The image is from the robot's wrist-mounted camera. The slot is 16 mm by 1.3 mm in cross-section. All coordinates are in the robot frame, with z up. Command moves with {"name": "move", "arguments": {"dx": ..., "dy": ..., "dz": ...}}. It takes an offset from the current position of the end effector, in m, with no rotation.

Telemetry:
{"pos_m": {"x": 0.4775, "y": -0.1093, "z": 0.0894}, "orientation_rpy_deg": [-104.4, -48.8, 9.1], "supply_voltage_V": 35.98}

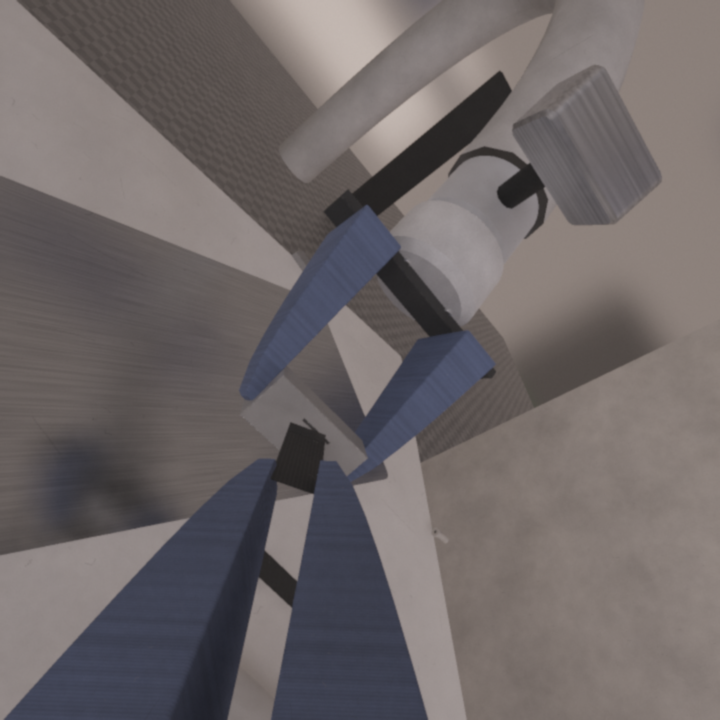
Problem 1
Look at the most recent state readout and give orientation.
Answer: [-104.4, -48.8, 9.1]
